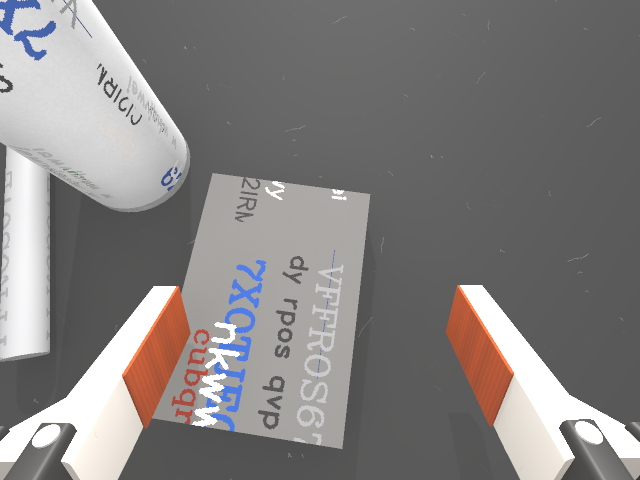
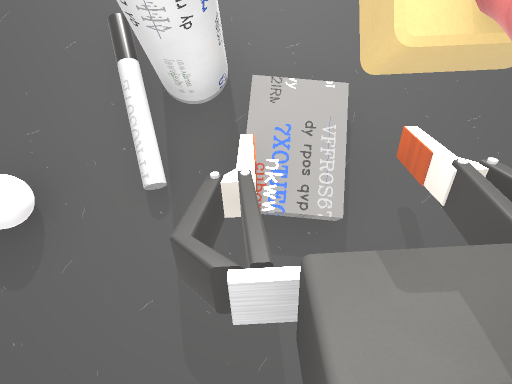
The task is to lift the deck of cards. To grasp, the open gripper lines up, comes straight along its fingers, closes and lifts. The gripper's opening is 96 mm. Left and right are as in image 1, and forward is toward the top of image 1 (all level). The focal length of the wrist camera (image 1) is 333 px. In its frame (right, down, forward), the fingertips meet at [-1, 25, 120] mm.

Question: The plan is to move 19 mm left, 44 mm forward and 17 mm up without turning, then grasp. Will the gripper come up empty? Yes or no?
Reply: Yes
